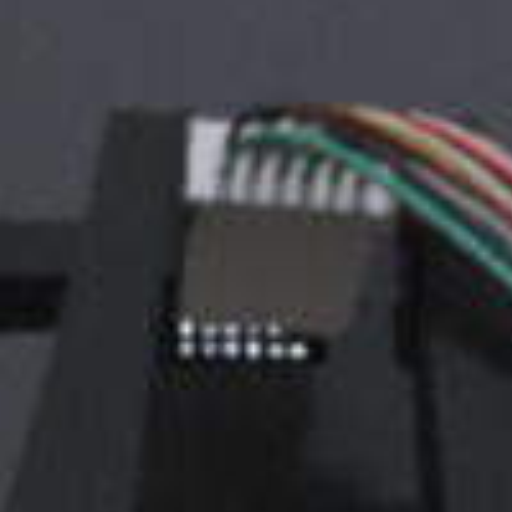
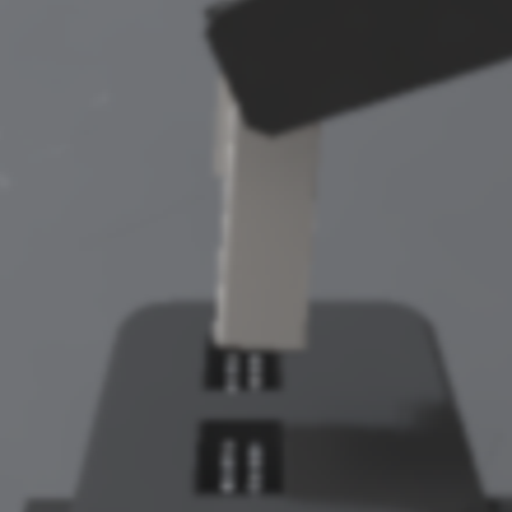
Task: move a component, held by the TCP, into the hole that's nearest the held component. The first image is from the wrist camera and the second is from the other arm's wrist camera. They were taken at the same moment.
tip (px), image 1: (258, 299)
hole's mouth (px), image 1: (243, 333)
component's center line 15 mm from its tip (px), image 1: (275, 237)
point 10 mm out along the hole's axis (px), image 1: (246, 291)
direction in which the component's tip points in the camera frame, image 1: [-0.13, 0.61, 0.78]
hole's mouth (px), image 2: (240, 455)
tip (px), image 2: (263, 324)
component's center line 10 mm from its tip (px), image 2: (271, 215)
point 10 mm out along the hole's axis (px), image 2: (239, 352)
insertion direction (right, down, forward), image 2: [0.00, 0.96, 0.28]
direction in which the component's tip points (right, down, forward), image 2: [-0.07, 0.97, 0.22]
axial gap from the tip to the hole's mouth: 12 mm
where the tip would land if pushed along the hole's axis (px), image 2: (264, 450)
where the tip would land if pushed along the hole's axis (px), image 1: (253, 350)
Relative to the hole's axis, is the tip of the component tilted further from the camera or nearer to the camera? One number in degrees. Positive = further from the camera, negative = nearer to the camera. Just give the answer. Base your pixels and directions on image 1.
4
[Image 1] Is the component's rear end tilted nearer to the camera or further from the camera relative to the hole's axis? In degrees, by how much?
4 deg nearer
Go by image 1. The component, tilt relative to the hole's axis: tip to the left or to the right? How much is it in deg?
4 deg left
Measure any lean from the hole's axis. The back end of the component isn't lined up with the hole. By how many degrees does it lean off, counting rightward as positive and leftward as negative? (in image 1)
+4°
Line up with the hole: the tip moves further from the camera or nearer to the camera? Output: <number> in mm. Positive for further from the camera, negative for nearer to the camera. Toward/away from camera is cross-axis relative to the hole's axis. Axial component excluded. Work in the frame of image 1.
2
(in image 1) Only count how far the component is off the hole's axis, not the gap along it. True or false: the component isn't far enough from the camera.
True
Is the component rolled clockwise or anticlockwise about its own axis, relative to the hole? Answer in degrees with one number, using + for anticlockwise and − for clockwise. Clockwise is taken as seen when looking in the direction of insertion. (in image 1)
-2
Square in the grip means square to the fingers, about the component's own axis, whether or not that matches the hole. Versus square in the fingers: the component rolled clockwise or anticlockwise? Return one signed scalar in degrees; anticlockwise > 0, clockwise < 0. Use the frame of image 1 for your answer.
0
